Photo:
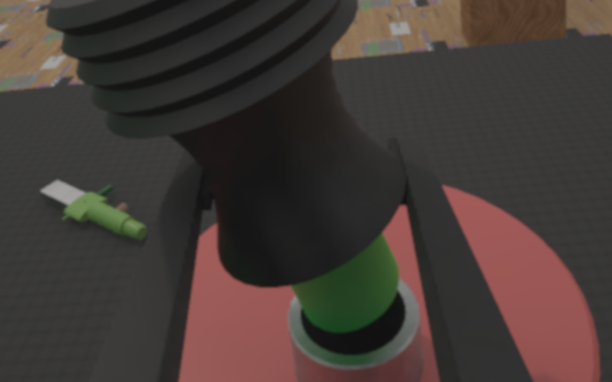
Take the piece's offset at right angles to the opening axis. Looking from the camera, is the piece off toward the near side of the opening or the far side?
Far side
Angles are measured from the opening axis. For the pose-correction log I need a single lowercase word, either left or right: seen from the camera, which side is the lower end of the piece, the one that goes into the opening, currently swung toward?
right
